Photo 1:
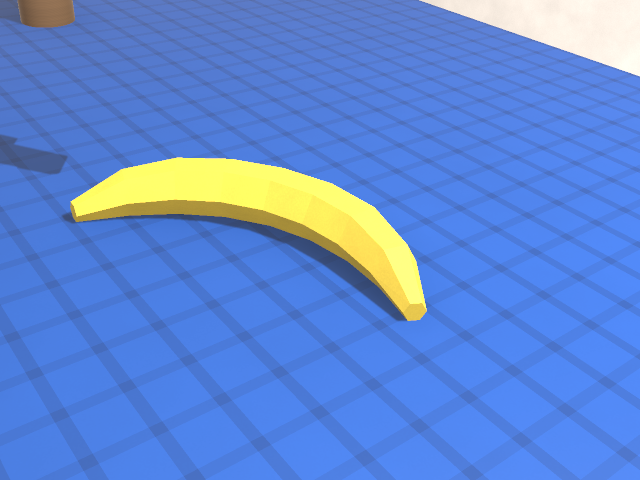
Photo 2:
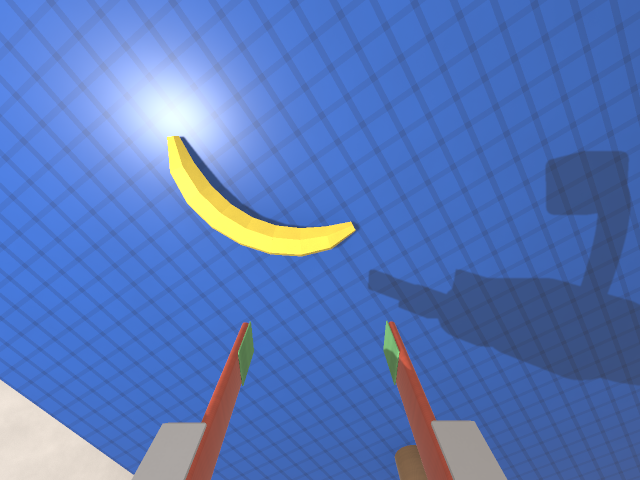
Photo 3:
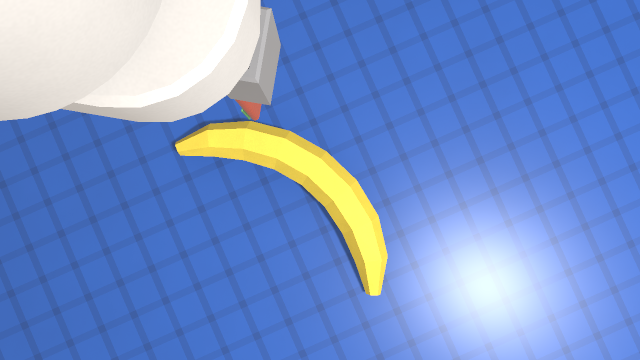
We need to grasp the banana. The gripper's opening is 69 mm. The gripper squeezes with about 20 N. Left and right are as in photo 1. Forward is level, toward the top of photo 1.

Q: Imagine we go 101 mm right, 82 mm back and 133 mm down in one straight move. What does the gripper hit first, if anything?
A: The banana
